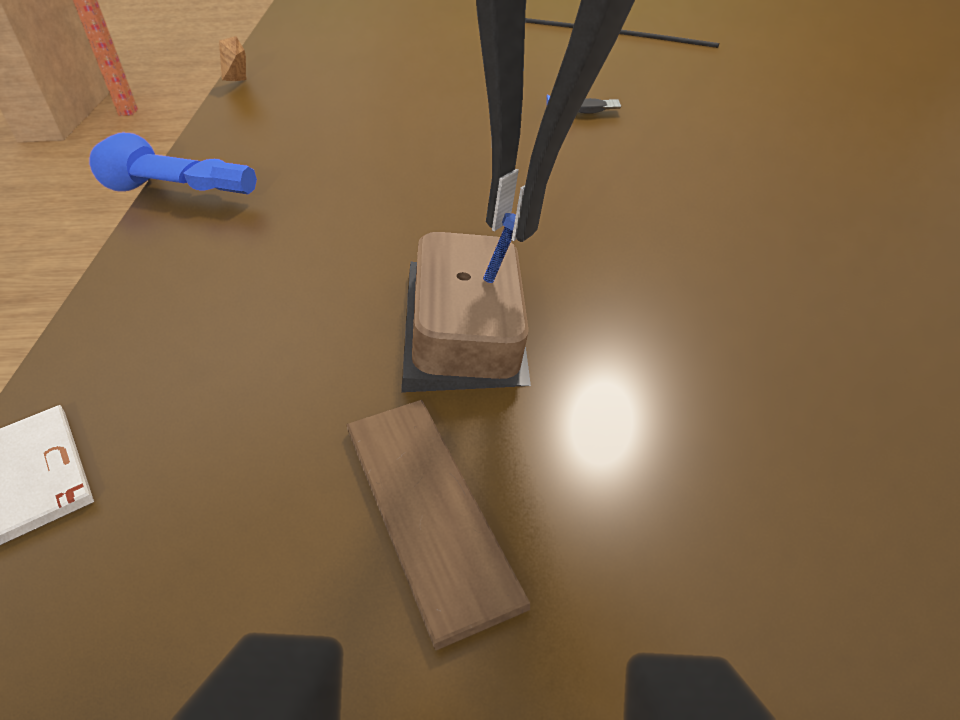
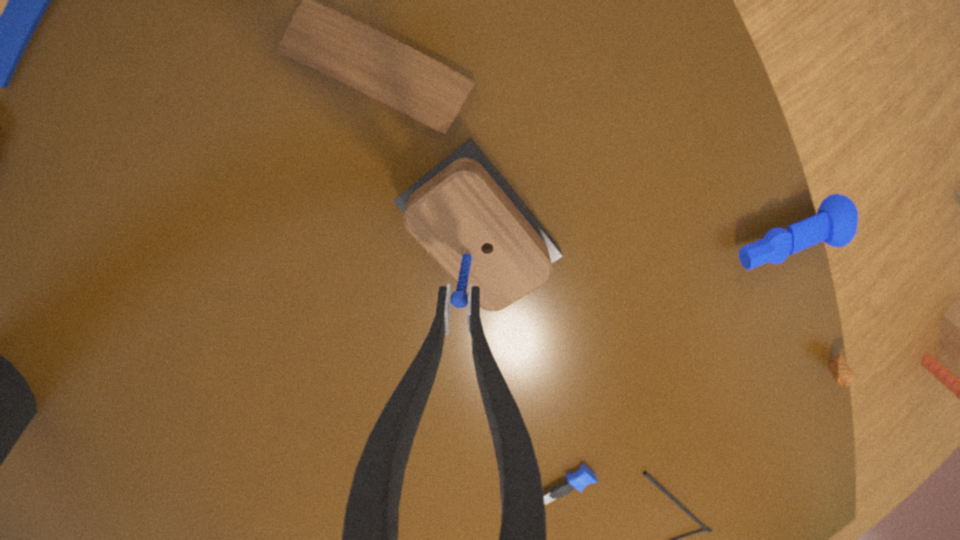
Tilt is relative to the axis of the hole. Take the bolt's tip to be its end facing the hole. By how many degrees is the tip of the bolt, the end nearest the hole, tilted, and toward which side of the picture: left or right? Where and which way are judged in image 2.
6.1° to the right

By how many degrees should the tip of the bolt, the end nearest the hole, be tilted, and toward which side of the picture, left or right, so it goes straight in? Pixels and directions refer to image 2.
6.1° to the left

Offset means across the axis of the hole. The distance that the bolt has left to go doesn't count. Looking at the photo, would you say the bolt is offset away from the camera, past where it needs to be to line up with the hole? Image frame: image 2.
Yes

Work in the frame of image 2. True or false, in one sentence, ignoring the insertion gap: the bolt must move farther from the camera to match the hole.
False, it must not move farther from the camera.

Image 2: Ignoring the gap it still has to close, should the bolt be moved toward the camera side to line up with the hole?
Yes

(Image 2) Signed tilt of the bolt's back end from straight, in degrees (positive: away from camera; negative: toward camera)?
+15.5°

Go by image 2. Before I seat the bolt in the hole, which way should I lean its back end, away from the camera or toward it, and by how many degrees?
Toward the camera, by 15.5 degrees.

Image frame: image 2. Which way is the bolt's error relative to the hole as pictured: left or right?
Left

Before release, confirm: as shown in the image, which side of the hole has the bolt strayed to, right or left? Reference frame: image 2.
Left

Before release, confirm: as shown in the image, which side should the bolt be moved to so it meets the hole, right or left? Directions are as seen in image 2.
Right
